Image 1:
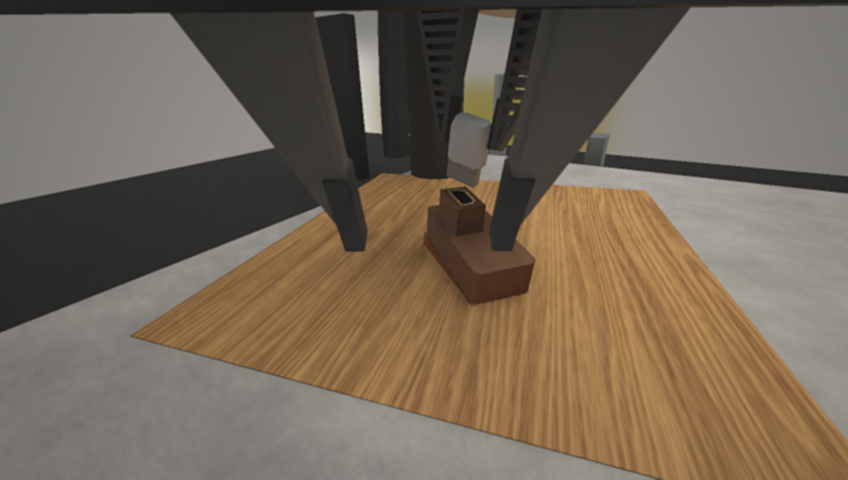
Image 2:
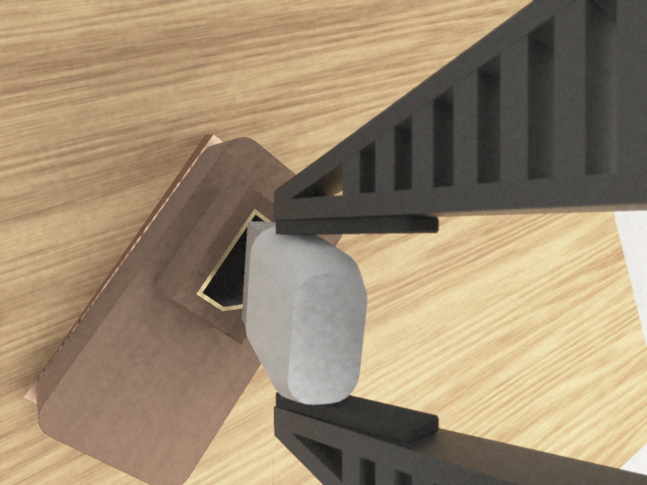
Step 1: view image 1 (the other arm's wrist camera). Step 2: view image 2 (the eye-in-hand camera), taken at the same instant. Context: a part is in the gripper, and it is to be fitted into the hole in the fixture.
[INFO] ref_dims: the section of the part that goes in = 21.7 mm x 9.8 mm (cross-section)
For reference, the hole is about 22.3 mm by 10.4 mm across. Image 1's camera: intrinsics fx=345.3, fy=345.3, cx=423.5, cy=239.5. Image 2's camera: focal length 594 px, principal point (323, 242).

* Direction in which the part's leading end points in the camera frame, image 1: [-0.05, 0.71, 0.70]
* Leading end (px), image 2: (266, 270)
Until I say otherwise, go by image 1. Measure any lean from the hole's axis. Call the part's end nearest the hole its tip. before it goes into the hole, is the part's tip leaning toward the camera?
no
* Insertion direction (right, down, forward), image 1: [-0.02, 0.84, 0.54]
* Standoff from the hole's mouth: 13 mm
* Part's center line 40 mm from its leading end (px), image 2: (323, 334)
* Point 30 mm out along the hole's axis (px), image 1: (465, 154)
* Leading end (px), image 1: (463, 179)
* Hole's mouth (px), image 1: (462, 196)
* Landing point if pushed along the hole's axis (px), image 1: (462, 196)
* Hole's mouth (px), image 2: (246, 265)
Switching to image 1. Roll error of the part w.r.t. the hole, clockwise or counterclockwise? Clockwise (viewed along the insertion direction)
Counterclockwise
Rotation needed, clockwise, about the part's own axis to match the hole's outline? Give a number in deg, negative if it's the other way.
34
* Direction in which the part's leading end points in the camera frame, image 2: [-0.31, -0.21, 0.93]
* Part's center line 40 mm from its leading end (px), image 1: (472, 123)
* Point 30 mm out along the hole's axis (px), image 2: (299, 279)
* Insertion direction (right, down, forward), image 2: [-0.45, -0.06, 0.89]
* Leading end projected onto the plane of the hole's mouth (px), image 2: (246, 265)
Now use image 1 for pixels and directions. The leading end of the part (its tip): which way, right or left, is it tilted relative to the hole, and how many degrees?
Left, 3°
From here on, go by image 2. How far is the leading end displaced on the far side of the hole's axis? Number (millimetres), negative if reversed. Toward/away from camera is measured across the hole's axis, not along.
0
